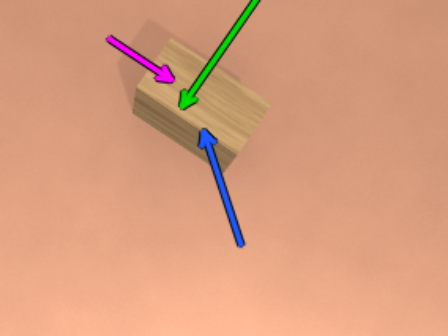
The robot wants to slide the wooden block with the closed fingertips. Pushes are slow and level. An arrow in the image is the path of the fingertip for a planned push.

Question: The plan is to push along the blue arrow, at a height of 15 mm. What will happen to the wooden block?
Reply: It slides, and turns counterclockwise by about 15° (seen from above).
